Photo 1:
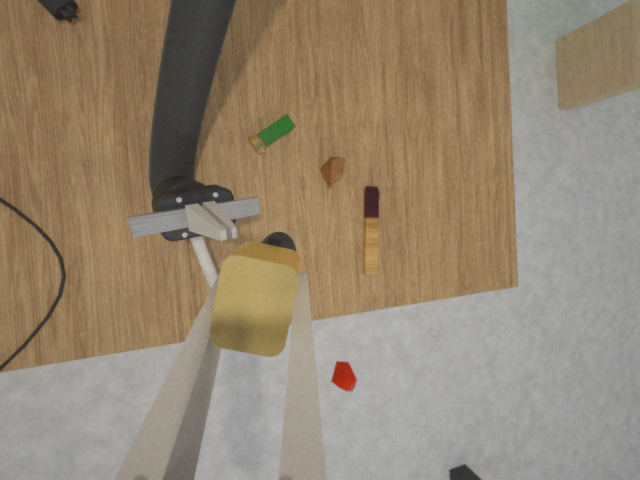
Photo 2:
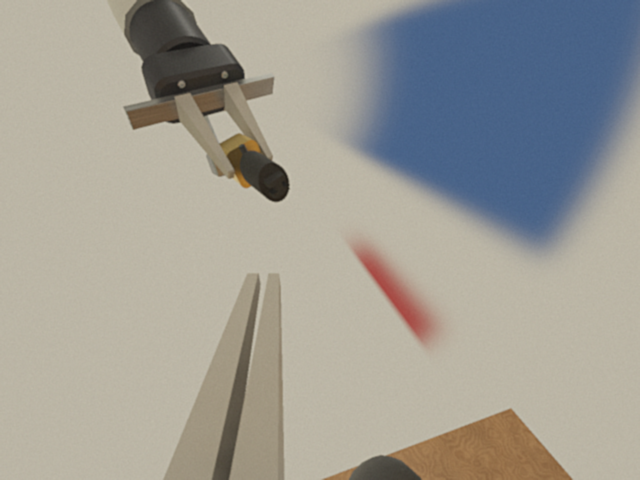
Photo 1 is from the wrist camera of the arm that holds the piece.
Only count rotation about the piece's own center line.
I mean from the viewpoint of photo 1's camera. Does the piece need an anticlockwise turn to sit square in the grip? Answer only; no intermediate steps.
yes

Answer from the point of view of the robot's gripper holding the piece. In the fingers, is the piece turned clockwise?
yes
